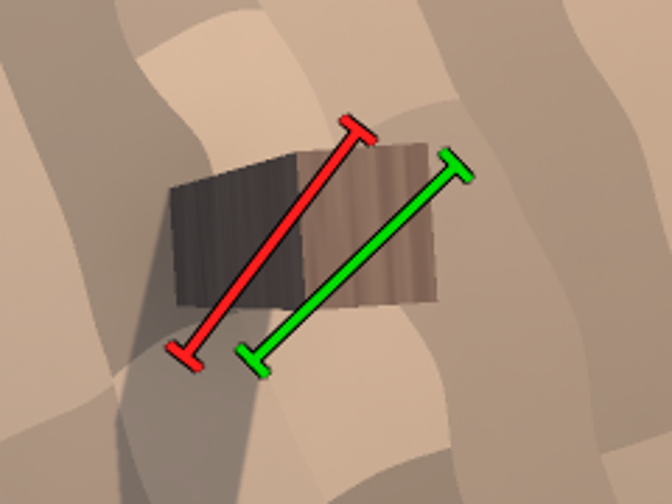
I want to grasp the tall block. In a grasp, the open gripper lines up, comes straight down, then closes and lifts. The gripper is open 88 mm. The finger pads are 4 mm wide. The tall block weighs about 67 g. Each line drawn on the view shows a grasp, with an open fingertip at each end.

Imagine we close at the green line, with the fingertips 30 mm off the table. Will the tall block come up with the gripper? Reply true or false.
false
